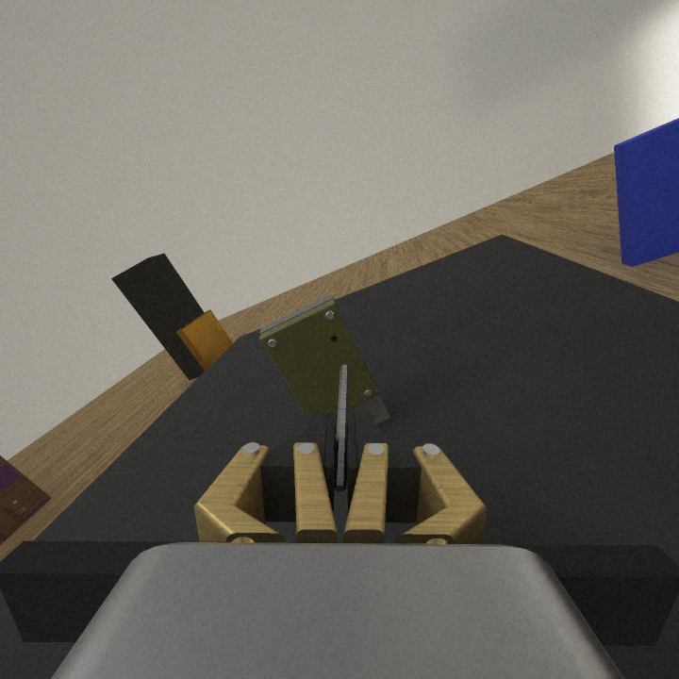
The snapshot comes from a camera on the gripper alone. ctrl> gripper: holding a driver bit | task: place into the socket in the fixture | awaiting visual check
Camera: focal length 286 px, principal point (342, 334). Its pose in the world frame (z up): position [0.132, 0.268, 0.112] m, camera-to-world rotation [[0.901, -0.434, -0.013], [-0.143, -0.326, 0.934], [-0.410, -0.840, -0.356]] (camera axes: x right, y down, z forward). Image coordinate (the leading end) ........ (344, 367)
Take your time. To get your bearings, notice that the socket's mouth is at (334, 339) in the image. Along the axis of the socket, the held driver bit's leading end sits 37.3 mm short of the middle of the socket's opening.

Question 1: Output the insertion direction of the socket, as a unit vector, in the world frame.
[0.00, 1.00, 0.00]
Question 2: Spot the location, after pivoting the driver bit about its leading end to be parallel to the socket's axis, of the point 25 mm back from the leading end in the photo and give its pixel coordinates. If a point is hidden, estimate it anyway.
(354, 395)
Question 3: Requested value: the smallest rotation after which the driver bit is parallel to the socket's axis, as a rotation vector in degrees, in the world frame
[-12, 0, 17]
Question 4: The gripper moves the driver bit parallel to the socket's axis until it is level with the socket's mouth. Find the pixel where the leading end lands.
(335, 339)
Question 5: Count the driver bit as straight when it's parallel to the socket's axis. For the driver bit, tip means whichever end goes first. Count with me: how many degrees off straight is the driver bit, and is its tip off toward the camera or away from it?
14 degrees, toward the camera.
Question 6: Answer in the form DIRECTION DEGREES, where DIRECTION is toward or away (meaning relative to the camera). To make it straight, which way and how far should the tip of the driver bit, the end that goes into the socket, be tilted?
away 14
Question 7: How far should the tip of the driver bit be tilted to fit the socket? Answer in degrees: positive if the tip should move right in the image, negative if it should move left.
-15°
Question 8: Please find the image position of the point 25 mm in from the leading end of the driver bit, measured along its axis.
(343, 410)
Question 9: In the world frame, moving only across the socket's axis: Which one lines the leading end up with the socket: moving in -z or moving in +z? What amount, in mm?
0.6 mm +z
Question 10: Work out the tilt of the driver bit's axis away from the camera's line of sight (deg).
44
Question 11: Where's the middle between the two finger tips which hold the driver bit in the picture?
(341, 435)
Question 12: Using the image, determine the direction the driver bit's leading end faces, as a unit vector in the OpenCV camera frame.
[0.04, -0.60, 0.80]
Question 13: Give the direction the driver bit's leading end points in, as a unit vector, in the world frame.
[0.28, 0.94, 0.21]
